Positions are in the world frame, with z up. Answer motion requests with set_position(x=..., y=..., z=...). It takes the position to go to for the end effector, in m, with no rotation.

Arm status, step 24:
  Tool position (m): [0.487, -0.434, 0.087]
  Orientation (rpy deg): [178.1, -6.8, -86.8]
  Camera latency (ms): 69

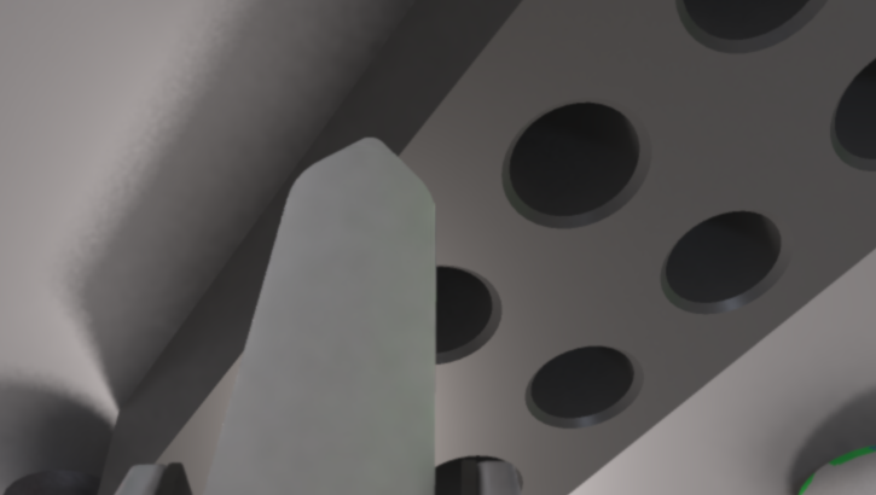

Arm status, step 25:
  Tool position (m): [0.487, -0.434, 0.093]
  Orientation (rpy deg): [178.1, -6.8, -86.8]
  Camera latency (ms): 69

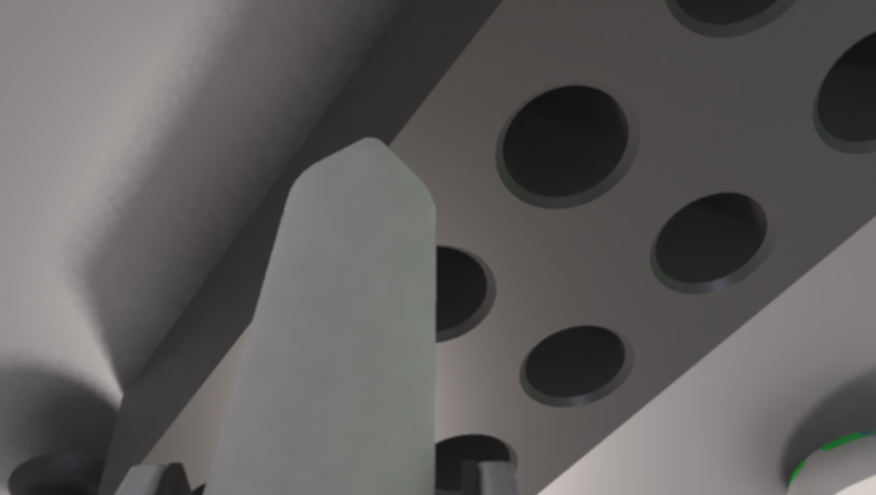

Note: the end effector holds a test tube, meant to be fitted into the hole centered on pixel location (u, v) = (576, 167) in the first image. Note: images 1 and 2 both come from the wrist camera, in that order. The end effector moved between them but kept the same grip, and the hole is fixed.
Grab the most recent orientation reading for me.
[178.1, -6.8, -86.8]
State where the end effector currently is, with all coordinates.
[0.487, -0.434, 0.093]
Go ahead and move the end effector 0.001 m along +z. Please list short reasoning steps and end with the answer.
Now at [0.487, -0.434, 0.093]
Move by [0.000, 0.000, 0.001]
x: 0.487 + 0.000 = 0.487
y: -0.434 + 0.000 = -0.434
z: 0.093 + 0.001 = 0.094
Answer: set_position(x=0.487, y=-0.434, z=0.094)
